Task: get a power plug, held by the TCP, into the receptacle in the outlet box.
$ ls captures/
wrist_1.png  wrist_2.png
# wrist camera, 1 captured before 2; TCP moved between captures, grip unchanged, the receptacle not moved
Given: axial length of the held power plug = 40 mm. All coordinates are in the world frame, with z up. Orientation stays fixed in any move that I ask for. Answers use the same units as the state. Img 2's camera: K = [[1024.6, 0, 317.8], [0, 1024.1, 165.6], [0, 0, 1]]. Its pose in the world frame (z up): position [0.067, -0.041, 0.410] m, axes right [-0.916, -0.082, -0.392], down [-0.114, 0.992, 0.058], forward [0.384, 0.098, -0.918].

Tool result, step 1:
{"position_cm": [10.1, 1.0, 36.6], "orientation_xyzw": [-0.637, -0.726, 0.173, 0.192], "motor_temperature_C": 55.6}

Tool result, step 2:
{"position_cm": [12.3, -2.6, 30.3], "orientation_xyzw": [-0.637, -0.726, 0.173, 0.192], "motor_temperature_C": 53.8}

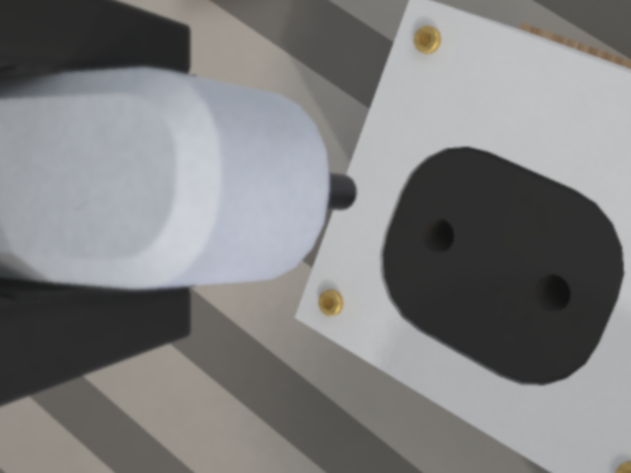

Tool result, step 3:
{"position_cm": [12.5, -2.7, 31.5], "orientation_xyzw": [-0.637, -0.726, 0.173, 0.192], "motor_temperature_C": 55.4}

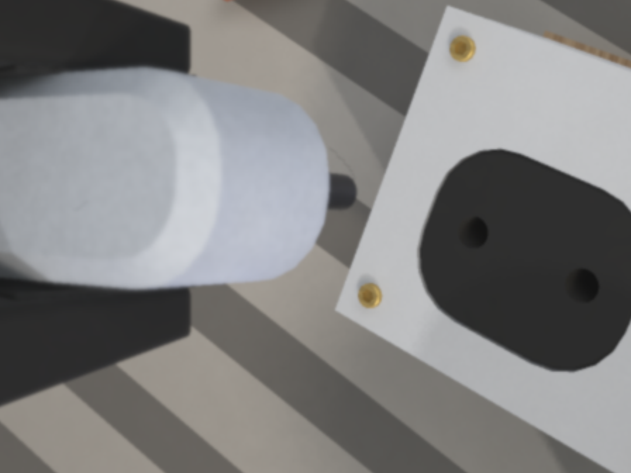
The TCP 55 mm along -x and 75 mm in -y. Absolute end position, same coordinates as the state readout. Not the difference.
[7.0, -10.2, 31.5]
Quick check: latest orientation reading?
[-0.637, -0.726, 0.173, 0.192]
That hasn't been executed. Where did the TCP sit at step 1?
[10.1, 1.0, 36.6]
